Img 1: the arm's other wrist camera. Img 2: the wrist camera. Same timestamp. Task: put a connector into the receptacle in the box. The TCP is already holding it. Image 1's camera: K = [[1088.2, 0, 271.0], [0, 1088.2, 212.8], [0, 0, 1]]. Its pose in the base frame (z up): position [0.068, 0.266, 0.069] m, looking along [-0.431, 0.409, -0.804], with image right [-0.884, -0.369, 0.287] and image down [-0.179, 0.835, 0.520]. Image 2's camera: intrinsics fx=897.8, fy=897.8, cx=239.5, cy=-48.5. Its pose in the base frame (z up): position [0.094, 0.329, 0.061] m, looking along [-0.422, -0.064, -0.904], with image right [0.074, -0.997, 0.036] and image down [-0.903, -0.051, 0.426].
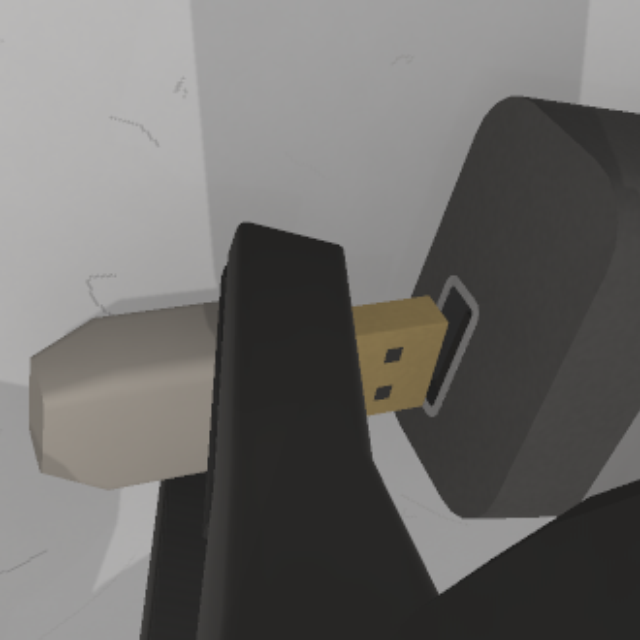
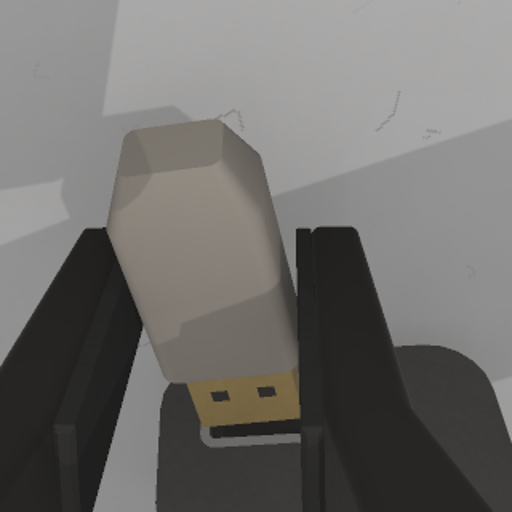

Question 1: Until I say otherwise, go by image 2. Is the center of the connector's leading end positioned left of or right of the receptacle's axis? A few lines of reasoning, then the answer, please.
Tip at [253, 405], receptacle at [263, 415]
Gap along the axis ≈ 1.2 mm
Pushed straight in, it lands at [253, 412]
Its miss has a component of 9.3 px left
Scale that way ≈ 8.53 px/mm
Offset = 9.3 / 8.53 = 1.1 mm
So: Left
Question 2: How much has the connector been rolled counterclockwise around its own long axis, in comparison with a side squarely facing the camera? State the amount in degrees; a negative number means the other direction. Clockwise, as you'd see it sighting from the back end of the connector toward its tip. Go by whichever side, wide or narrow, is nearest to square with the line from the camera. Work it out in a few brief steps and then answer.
Across its tip, its midline runs from [203, 410] to [304, 400]
Square to the camera, that would run from [204, 424] to [301, 386]
So it's rolled about 17° clockwise
So: -17
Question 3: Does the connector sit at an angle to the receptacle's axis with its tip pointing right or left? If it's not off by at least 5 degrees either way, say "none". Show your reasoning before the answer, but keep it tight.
Tip at [253, 405]
30 mm back along its center line: [196, 227]
If it were straight, that would be at [243, 204]
The difference has a component of 47.1 px left
At about 9.85 px/mm, that's 47.1 / 9.85 = 4.8 mm
Its back end leans asin(4.8 / 30) = 9° that way, so its tip points right
So: Right
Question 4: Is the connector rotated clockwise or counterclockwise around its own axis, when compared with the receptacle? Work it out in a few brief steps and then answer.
Across its tip, its midline runs from [203, 410] to [304, 400]
Matched to the receptacle, that would run from [203, 413] to [304, 397]
So it's rolled about 4° clockwise
So: Clockwise
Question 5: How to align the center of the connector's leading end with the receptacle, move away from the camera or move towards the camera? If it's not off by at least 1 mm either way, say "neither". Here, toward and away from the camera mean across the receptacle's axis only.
neither
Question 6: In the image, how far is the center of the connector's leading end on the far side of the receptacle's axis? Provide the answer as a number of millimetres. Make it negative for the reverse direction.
0.5
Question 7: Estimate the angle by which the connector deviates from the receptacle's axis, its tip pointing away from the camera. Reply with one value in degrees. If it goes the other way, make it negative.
5
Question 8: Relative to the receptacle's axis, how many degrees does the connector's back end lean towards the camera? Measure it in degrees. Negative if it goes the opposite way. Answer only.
5
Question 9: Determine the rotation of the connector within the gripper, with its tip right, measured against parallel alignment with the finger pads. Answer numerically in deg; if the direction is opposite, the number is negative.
9
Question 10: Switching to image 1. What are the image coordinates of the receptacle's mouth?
[442, 346]
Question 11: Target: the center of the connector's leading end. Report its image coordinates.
[427, 351]
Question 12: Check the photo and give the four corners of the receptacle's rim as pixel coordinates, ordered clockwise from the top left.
[452, 283], [474, 312], [432, 408], [413, 377]
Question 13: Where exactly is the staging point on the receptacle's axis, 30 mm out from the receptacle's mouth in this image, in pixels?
[167, 335]
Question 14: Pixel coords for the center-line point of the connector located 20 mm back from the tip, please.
[249, 380]
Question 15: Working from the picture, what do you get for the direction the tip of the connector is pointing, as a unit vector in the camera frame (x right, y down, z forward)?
[0.93, -0.10, 0.37]
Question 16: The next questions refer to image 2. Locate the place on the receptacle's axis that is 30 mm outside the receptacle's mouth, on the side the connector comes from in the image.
[254, 216]
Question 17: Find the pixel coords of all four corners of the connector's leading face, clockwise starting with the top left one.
[204, 392], [303, 382], [305, 419], [202, 428]
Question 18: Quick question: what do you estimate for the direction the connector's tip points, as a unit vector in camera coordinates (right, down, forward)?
[0.20, 0.85, 0.49]
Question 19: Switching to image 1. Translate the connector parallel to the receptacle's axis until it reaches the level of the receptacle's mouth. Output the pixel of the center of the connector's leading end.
[437, 351]
